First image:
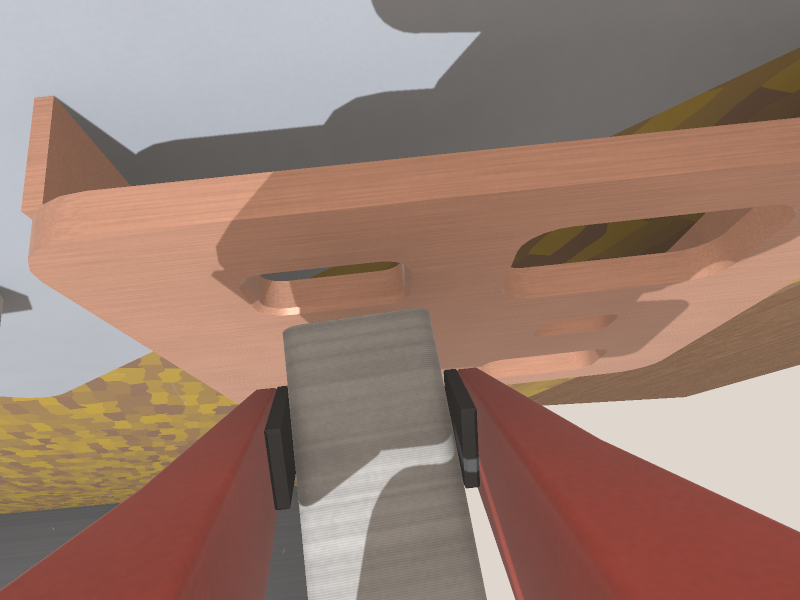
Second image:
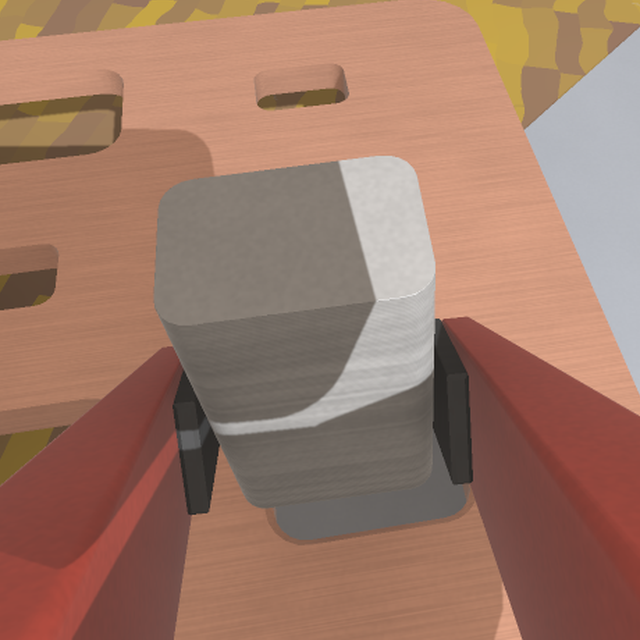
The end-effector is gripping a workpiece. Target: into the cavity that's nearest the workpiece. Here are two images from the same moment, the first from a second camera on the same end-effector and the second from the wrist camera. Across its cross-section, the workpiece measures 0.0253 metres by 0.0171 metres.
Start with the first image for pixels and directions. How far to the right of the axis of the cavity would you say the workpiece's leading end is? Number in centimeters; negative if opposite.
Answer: 0.4
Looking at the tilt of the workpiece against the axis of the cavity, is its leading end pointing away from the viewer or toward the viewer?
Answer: away
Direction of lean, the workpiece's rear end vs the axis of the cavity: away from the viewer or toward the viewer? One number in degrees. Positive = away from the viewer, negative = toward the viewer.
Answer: -3.3
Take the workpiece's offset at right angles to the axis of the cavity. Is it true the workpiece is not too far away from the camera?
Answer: Yes
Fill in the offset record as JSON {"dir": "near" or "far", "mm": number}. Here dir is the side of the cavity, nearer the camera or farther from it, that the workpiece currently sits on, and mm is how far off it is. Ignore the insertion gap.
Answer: {"dir": "near", "mm": 1}
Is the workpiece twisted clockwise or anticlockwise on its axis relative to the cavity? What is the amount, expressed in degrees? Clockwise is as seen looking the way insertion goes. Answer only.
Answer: 2.7° clockwise
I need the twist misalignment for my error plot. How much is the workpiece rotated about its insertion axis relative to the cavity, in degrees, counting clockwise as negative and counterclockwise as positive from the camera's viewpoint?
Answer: -2.7°
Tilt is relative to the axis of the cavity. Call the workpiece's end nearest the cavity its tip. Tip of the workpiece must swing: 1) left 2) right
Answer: 2
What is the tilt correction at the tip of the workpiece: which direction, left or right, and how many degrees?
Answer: Right, 3.0°
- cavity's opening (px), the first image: [329, 290]
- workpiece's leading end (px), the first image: [358, 333]
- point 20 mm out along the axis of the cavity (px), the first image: [337, 398]
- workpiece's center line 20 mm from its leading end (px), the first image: [374, 445]
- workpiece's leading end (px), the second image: [333, 437]
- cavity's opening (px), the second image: [366, 458]
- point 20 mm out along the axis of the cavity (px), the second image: [365, 387]
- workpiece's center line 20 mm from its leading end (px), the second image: [318, 365]
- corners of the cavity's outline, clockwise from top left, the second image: [264, 412], [445, 385], [478, 509], [276, 542]
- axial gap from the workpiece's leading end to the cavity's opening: 0.9 cm
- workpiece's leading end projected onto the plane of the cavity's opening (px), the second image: [336, 466]
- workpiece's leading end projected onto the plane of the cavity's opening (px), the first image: [354, 287]
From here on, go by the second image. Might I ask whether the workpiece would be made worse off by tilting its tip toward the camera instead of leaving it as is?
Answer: No
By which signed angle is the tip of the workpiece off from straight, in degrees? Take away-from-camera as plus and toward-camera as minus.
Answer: +3.3°
